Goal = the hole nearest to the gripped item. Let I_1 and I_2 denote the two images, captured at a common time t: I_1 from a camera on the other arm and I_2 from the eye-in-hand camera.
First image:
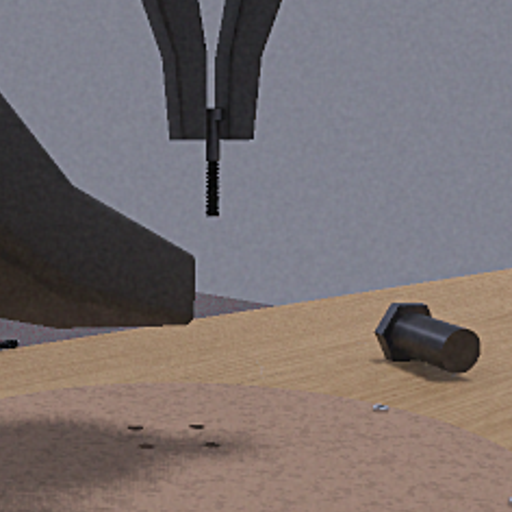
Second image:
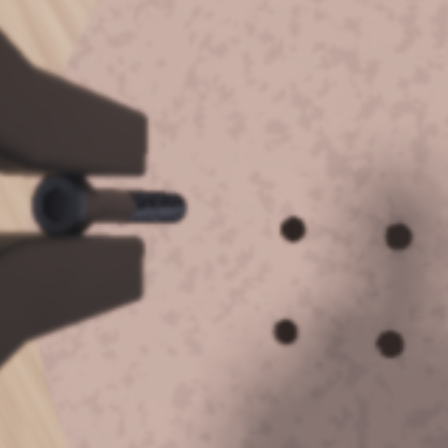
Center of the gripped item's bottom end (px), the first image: (212, 216)
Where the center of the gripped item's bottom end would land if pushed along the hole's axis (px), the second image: (306, 225)
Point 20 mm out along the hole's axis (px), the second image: (257, 225)
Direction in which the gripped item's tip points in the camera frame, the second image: [0.46, 0.00, 0.89]
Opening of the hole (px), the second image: (293, 229)

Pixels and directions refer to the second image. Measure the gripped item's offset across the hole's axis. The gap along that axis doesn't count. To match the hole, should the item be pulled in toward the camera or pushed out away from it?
Pushed out

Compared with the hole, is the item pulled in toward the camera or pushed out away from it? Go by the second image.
Pulled in

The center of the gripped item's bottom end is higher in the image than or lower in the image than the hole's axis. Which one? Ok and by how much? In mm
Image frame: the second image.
Higher, 1 mm
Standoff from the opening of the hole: 60 mm
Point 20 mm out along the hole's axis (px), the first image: (200, 358)

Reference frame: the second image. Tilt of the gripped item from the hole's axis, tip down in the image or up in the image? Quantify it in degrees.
Up, 2°

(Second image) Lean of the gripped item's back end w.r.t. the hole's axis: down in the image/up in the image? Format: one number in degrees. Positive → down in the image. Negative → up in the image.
+2
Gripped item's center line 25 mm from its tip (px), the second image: (70, 205)
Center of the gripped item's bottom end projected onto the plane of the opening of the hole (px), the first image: (202, 428)
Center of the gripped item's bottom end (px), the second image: (173, 207)
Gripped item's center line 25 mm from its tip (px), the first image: (213, 119)
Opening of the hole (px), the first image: (197, 426)
